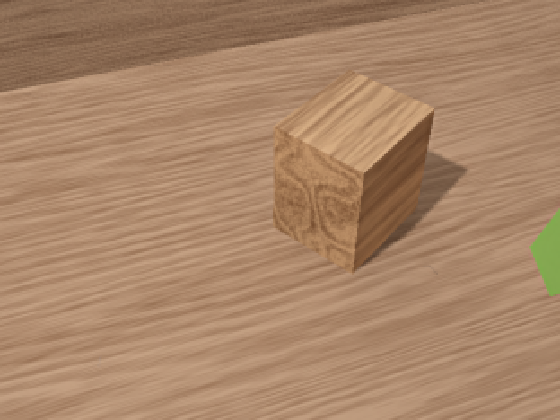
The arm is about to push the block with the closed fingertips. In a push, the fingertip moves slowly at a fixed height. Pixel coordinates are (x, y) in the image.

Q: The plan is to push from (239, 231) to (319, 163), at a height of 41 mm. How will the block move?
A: It slides, and turns clockwise by about 15° (seen from above).
